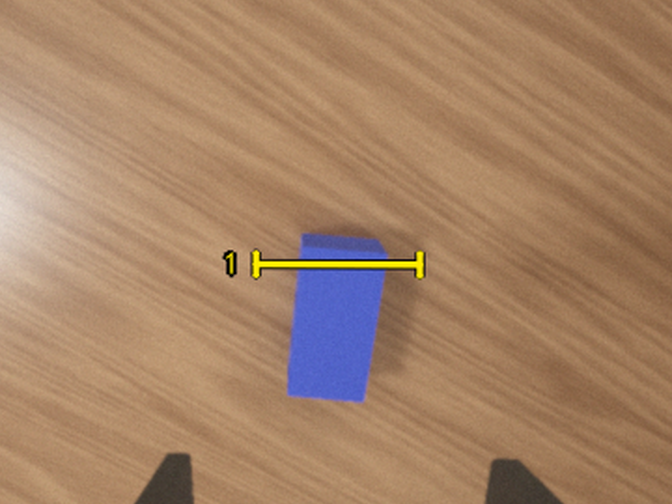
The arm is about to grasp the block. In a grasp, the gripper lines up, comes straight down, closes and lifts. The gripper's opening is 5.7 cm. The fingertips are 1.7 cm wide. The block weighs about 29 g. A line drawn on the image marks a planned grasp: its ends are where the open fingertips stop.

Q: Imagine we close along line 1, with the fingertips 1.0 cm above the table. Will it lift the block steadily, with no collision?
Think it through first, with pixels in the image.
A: Open fingertips: (256, 264) and (419, 264)
Way in: clear.
The fingers overlap it by 1.1 cm from their tips.
Width at the pads: 2.8 cm
Once gripped, the pads press on it head-on.
Weight: about 29 g
Center of mass: (332, 317), 2.1 cm horizontally from the middle of where it's gripped
The pads can hold that.
Answer: Yes.
